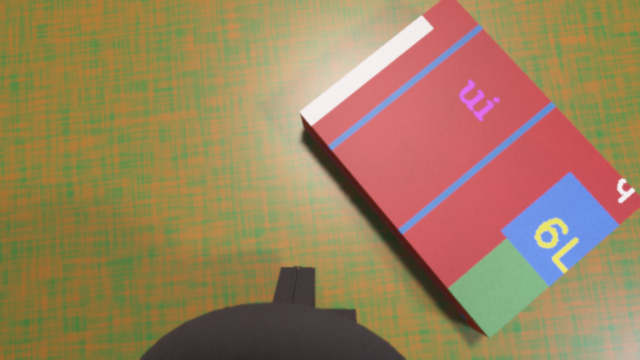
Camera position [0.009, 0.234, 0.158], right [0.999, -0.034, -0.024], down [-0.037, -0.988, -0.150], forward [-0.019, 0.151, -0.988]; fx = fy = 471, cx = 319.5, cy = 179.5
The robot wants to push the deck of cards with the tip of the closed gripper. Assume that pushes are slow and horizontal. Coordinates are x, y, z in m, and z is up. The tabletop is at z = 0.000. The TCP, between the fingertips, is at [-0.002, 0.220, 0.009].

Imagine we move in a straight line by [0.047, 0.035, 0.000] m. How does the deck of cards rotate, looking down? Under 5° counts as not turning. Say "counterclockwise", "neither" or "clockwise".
neither
